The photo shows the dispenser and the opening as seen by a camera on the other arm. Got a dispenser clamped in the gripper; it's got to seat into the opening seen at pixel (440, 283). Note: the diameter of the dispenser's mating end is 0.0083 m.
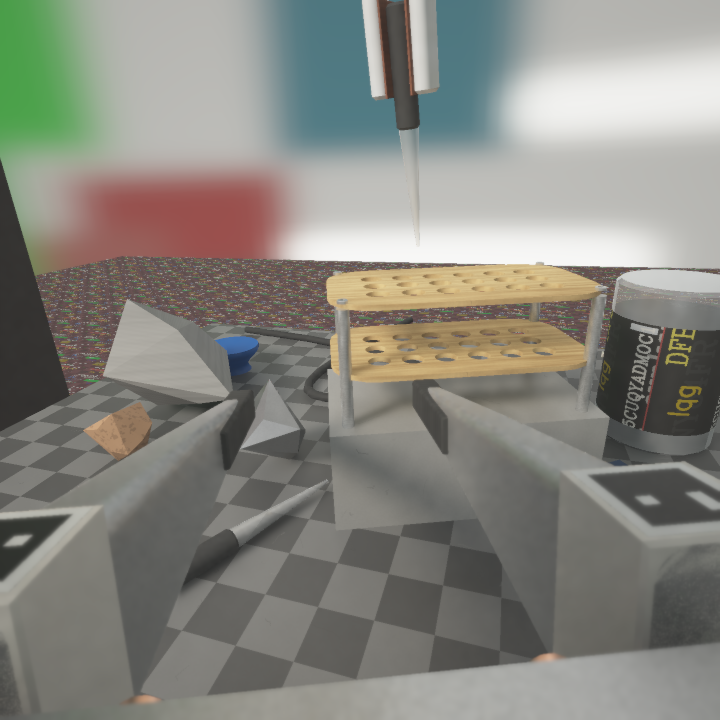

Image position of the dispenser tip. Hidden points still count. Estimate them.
[418, 246]
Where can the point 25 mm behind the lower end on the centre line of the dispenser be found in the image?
[413, 193]
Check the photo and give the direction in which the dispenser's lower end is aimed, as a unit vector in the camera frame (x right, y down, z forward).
[0.14, 0.85, 0.51]
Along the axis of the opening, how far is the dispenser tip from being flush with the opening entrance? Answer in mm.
11 mm
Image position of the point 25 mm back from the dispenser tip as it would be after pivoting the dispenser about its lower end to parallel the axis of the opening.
[418, 191]
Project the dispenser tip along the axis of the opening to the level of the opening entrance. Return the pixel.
[417, 268]
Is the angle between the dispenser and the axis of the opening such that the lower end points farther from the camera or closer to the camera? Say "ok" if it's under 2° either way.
Farther
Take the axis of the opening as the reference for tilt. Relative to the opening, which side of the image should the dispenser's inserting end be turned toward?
Left
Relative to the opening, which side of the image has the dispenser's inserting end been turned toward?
Right
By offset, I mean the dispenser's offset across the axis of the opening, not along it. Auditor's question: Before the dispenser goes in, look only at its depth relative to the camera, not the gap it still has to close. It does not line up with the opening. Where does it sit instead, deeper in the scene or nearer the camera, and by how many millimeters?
Deeper in the scene, 32 mm
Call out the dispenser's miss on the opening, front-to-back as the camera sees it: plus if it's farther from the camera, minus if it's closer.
+32 mm
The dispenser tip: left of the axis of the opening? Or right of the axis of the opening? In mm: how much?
10 mm left
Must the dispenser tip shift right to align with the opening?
Yes
